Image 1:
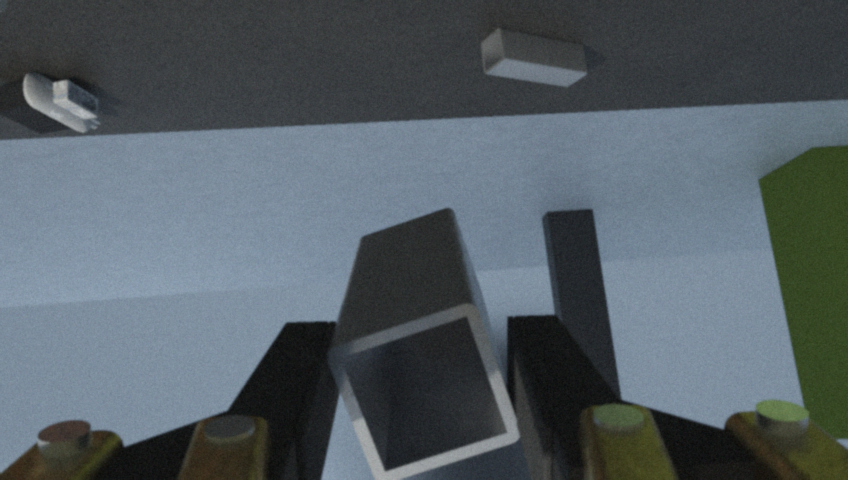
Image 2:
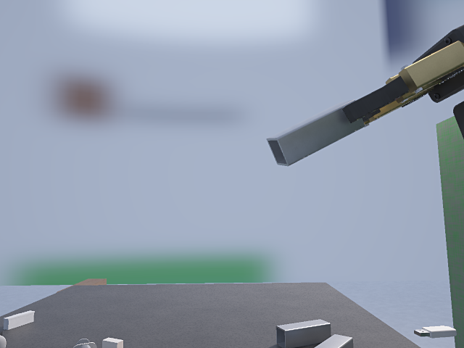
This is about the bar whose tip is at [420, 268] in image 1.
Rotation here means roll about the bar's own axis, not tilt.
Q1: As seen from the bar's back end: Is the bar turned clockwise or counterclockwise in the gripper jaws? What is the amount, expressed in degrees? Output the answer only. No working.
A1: 18° counterclockwise
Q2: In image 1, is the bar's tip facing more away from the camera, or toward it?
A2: away
